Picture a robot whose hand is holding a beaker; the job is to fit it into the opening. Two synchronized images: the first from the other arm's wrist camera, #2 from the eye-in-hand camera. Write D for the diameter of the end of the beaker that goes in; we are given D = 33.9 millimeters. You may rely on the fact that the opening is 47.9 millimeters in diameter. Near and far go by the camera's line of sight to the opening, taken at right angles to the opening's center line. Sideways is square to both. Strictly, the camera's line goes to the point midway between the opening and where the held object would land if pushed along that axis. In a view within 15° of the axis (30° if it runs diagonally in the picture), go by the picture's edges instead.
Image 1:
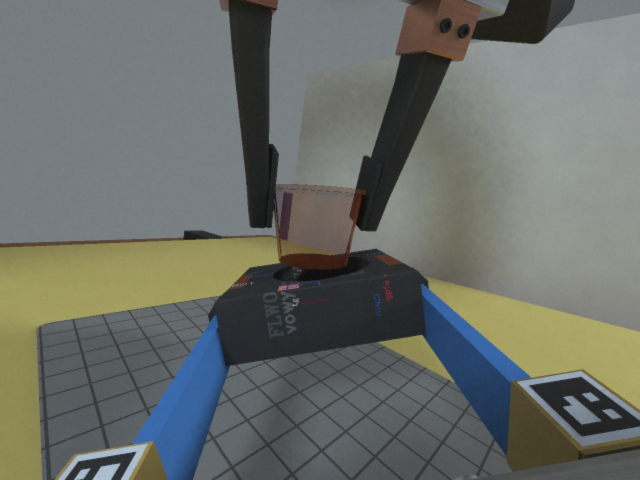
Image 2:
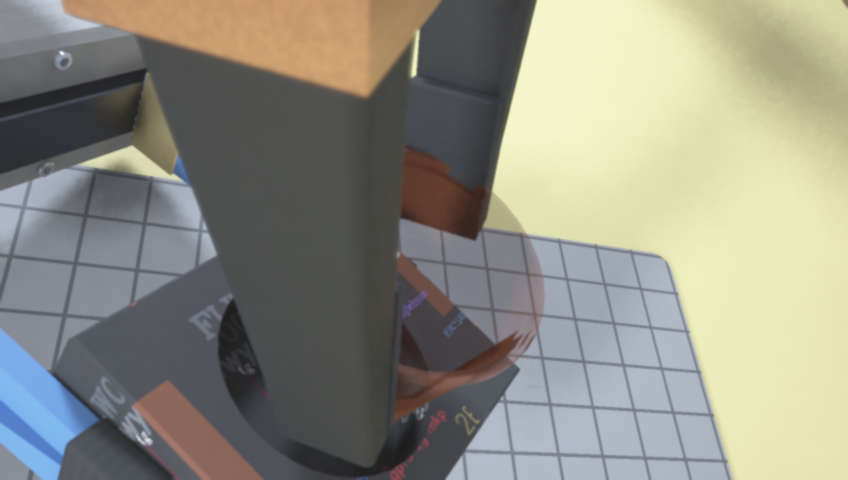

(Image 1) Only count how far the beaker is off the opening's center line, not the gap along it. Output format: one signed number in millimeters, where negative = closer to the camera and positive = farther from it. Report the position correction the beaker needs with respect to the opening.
-1
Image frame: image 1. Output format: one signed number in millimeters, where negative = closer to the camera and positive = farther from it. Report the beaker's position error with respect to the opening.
1
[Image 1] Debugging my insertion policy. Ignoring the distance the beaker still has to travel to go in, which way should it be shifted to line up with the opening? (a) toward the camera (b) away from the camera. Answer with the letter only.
a
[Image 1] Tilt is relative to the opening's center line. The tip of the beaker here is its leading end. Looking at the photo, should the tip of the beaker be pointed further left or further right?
It should be pointed further right.
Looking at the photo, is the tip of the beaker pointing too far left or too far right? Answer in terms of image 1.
It's pointing too far left.
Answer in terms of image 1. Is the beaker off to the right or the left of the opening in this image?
The left
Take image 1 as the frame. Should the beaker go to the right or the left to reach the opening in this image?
The right
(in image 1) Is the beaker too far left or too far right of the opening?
left
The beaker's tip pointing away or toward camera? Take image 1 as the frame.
away
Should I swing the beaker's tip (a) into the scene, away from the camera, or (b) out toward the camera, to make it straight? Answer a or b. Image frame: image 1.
b
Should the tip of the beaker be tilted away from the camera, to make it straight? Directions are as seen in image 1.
No
